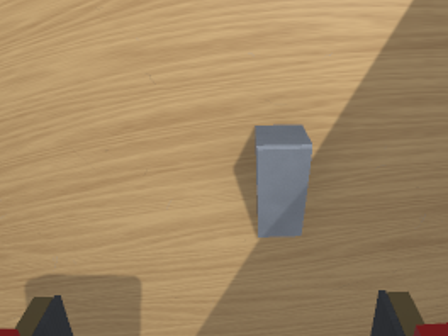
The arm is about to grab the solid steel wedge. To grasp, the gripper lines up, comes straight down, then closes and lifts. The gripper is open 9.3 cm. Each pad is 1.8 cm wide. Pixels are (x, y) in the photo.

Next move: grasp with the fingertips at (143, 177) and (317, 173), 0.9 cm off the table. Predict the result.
It's held firmly, and lifts cleanly.
